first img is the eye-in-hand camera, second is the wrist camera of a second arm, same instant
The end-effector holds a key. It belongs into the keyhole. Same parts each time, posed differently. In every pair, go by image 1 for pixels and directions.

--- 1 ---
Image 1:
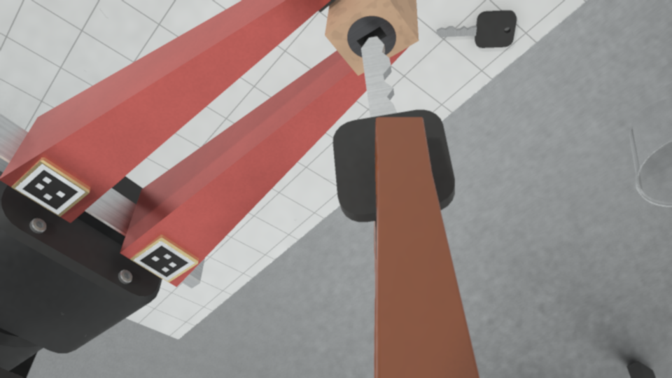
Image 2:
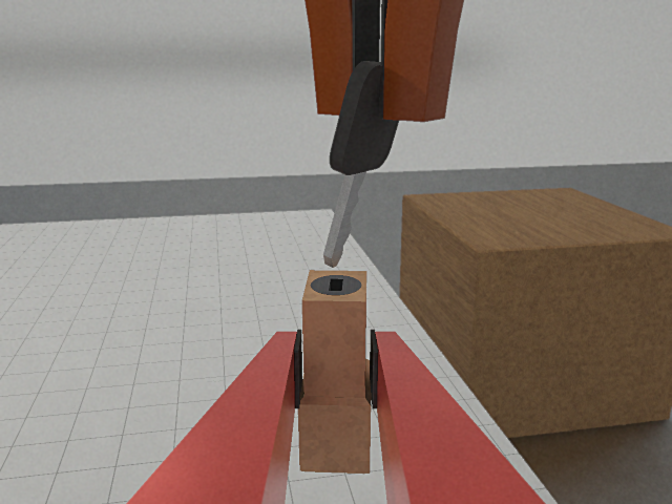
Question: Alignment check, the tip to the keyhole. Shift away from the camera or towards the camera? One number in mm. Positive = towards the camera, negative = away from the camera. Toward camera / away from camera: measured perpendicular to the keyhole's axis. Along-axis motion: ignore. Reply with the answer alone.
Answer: -2.0
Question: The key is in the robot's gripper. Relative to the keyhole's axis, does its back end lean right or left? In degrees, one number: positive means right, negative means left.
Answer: 8
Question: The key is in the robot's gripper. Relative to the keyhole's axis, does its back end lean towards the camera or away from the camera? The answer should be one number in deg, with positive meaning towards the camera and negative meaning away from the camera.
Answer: -13
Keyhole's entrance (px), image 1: (371, 38)
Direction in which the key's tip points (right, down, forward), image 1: [-0.07, -0.85, 0.53]

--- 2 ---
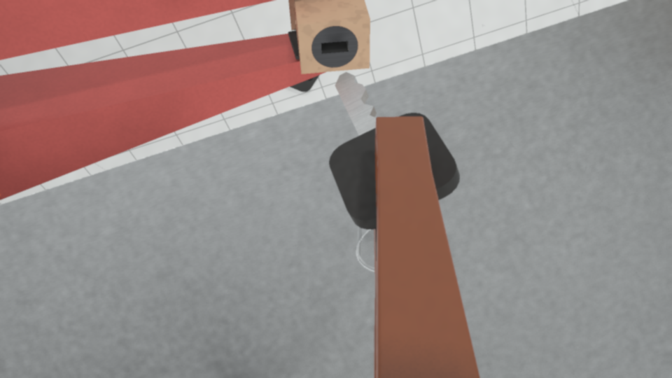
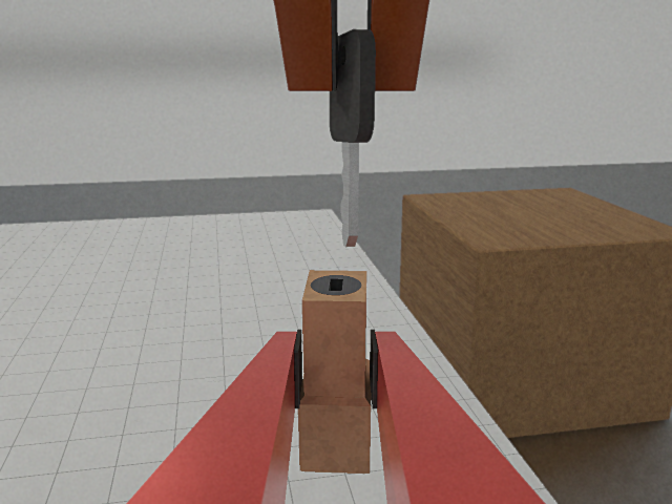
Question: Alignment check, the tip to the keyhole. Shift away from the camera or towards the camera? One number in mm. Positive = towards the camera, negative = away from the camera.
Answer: 3.3
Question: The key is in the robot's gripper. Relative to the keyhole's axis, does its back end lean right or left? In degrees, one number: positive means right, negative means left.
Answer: 9
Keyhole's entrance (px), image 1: (334, 47)
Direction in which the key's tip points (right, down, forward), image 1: [-0.26, -0.67, 0.70]

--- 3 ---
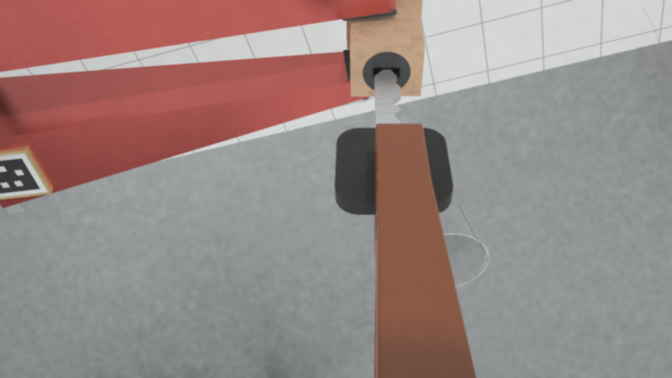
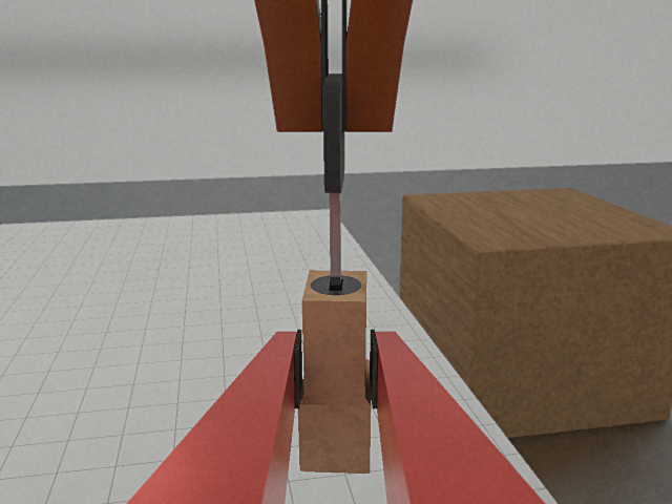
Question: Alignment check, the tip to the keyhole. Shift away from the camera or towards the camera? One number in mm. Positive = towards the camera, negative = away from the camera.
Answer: 0.0
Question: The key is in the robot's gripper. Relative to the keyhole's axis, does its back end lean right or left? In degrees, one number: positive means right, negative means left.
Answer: 0
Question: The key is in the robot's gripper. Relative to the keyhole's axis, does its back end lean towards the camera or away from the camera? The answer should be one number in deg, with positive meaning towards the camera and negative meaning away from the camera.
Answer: 0
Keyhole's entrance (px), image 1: (386, 72)
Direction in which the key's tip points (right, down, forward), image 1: [0.03, -0.70, 0.72]

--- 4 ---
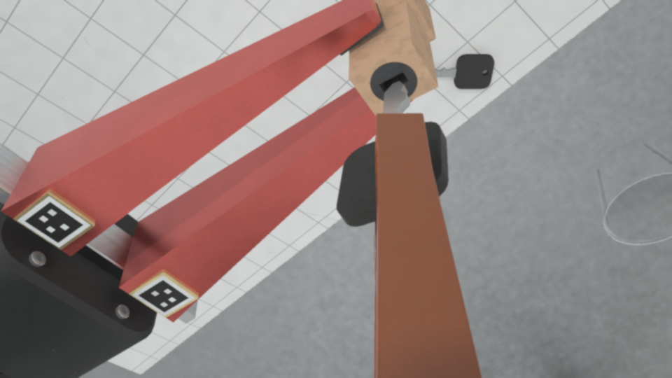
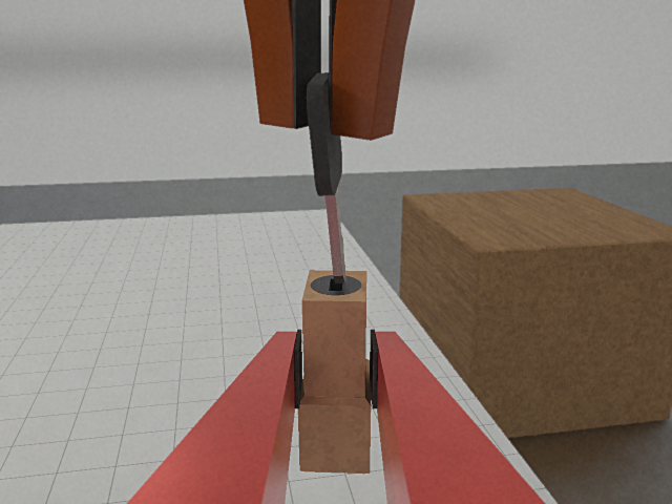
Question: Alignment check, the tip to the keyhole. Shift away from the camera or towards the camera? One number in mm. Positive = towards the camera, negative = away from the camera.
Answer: 0.7
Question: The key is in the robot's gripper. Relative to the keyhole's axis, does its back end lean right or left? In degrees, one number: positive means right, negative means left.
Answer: -5
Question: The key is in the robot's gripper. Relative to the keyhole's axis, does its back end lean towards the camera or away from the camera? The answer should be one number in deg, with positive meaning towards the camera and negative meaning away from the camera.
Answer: 3
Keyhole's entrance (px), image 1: (393, 82)
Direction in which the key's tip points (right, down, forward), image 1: [0.11, -0.64, 0.76]
